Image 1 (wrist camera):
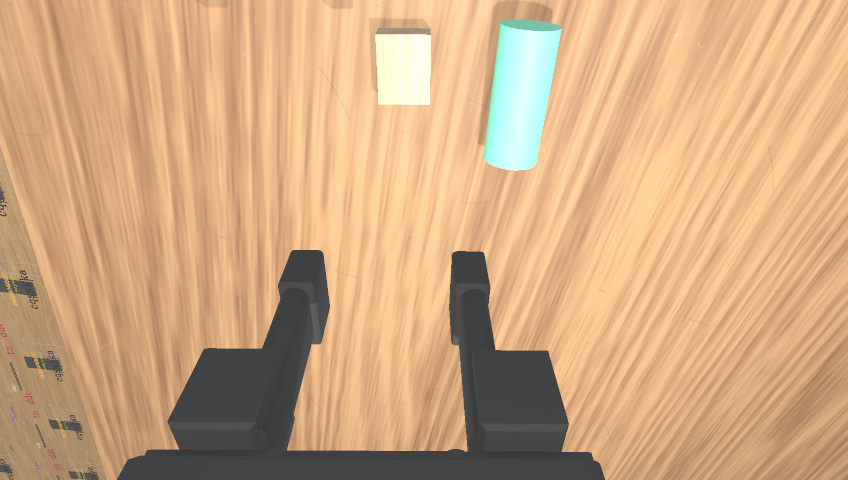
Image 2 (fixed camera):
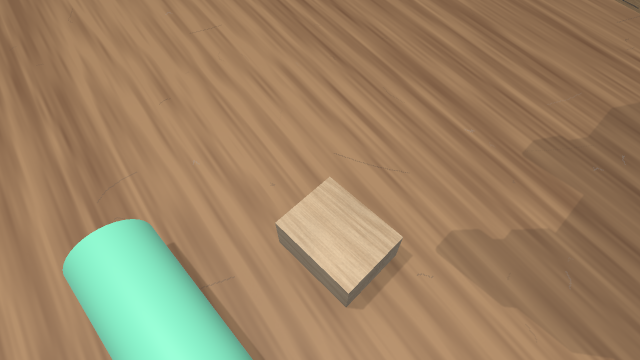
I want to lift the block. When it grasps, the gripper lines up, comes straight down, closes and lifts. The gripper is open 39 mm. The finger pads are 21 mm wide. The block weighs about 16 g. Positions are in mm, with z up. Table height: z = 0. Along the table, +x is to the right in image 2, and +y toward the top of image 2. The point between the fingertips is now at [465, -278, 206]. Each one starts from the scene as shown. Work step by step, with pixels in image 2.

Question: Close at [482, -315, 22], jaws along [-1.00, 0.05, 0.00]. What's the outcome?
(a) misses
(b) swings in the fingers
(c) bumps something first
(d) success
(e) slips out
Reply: Open fingertips: [298, 286] and [403, 292]
Their height above the table: 22 mm
Way in: clear.
Between the pads: nothing. They close 3 mm short of it.
Answer: a

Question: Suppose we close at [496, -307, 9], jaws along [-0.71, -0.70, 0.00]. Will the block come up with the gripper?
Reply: Open fingertips: [350, 315] and [412, 250]
Their height above the table: 9 mm
Way in: clear.
The fingers overlap it by 11 mm from their tips.
Width at the pads: 32 mm
Once gripped, the pads press on it head-on.
Weight: about 16 g
Center of mass: [337, 239], 20 mm horizontally from the middle of where it's gripped
The pads can hold that.
Answer: Yes

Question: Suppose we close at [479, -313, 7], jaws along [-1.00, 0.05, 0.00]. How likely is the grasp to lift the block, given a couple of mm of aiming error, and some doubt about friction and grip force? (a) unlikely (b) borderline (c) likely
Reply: Open fingertips: [294, 293] and [389, 298]
Their height above the table: 7 mm
Way in: clear.
The fingers overlap it by 13 mm from their tips.
They meet a corner or a slope.
That's too steep for friction to hold.
Answer: a

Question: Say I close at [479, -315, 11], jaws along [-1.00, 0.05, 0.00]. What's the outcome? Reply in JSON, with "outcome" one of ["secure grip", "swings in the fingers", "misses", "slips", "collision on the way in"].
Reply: Open fingertips: [294, 295] and [391, 300]
Their height above the table: 11 mm
Way in: clear.
The fingers overlap it by 9 mm from their tips.
They meet a corner or a slope.
That's too steep for friction to hold.
Answer: {"outcome": "slips"}
